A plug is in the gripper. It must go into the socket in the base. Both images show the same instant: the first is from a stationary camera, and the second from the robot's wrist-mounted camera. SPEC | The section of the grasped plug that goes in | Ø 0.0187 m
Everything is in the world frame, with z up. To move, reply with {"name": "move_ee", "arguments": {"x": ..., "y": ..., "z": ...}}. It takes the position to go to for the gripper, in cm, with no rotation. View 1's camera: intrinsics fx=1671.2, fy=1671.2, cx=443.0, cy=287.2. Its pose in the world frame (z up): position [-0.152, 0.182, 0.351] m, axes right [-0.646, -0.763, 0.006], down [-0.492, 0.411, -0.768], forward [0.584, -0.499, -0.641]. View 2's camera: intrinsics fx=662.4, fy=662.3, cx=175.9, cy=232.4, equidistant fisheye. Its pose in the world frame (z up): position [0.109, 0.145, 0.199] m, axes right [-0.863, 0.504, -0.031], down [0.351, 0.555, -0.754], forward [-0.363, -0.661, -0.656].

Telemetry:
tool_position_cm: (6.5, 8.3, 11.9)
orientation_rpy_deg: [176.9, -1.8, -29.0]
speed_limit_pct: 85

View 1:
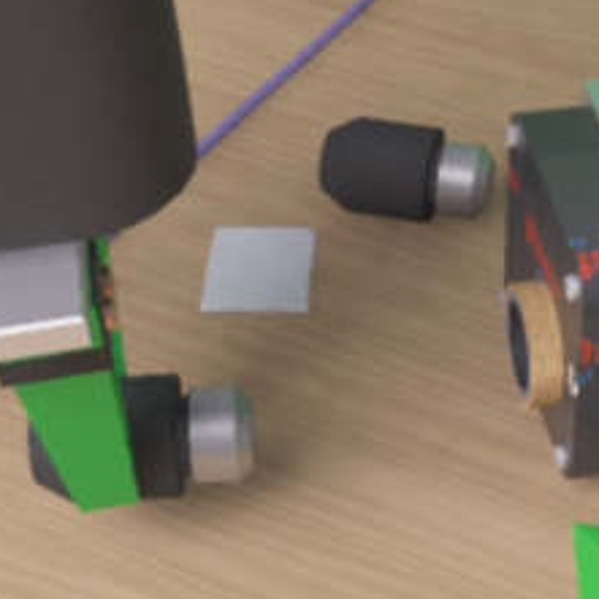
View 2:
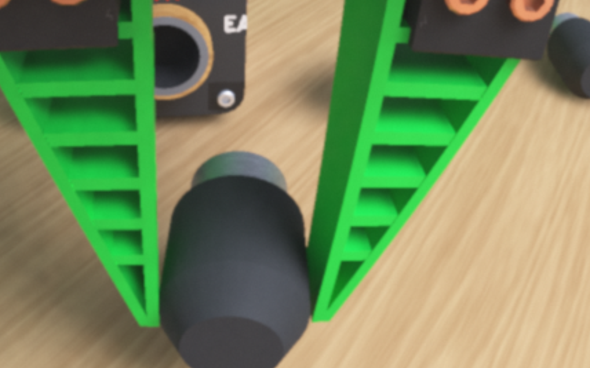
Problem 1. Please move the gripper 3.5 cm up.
{"name": "move_ee", "arguments": {"x": 6.5, "y": 8.3, "z": 15.4}}

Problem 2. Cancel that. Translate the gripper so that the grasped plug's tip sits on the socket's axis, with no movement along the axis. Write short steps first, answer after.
Now at (6.5, 8.3, 11.9)
Move by (1.3, -0.7, 0.0)
x: 6.5 + 1.3 = 7.8
y: 8.3 - 0.7 = 7.6
z: 11.9 + 0.0 = 11.9
So: {"name": "move_ee", "arguments": {"x": 7.8, "y": 7.6, "z": 11.9}}
